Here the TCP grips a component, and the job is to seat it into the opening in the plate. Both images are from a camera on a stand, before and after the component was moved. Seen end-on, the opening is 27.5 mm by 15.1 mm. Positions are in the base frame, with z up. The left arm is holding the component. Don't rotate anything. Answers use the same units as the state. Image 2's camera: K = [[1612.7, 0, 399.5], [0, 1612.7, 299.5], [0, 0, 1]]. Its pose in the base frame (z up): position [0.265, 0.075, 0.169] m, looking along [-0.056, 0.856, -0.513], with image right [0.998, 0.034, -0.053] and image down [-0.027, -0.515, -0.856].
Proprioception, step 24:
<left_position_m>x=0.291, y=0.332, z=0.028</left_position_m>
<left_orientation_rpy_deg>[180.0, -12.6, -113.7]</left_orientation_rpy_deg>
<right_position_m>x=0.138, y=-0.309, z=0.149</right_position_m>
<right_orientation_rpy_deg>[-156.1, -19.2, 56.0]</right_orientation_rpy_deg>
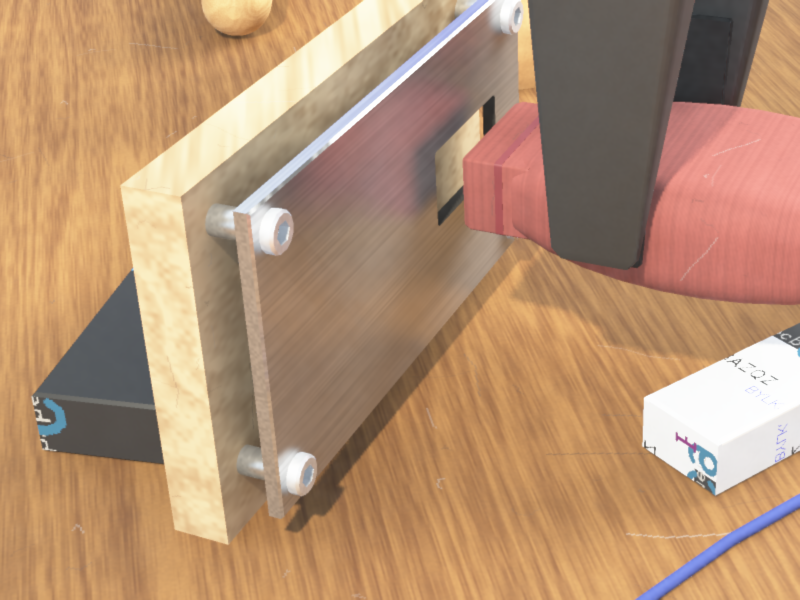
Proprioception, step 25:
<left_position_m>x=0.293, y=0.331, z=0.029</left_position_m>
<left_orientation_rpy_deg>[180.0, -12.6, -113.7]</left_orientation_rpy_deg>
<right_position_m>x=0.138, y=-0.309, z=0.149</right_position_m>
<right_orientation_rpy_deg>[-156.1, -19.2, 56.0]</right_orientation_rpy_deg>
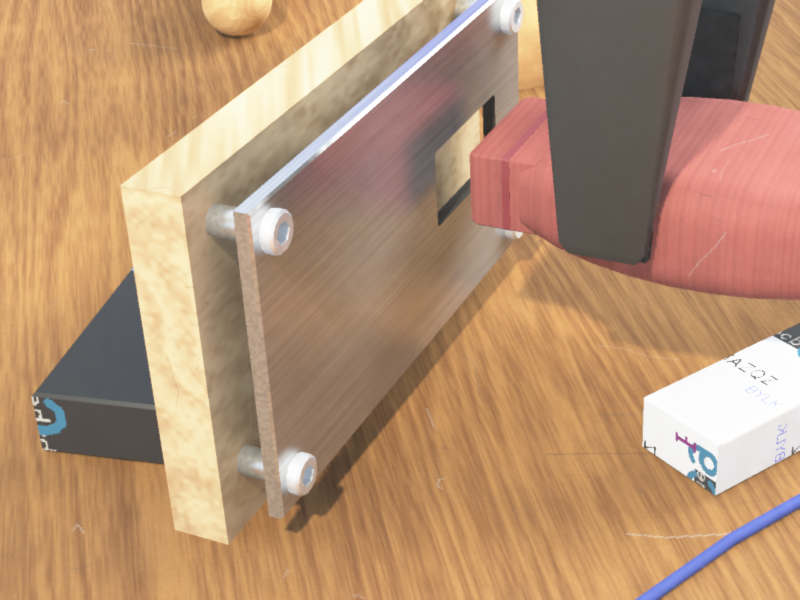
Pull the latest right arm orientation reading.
[-156.1, -19.2, 56.0]
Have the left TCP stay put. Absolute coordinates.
x=0.293, y=0.331, z=0.029
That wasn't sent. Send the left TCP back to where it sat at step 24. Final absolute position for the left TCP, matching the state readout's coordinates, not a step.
x=0.291, y=0.332, z=0.028
